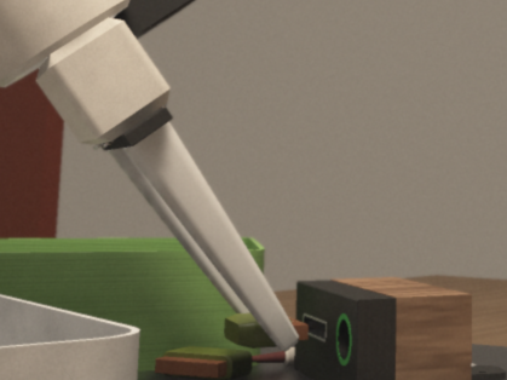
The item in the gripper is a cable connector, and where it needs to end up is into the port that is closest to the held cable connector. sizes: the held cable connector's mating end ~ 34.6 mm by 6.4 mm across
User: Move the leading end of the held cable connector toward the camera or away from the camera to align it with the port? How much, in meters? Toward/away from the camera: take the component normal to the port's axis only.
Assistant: 0.000 m

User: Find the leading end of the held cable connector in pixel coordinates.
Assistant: (297, 327)

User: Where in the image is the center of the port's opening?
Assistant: (314, 327)

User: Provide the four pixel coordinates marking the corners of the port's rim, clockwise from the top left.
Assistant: (304, 315), (325, 323), (325, 339), (303, 330)

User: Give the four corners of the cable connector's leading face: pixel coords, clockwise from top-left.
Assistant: (288, 316), (308, 324), (308, 339), (287, 330)

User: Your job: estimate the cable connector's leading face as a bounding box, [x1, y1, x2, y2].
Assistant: [287, 316, 308, 339]

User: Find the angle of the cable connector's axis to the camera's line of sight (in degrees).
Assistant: 74.4

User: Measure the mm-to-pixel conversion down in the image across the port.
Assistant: 2.3

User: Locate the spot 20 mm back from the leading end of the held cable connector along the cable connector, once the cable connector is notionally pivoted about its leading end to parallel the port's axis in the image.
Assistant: (255, 329)
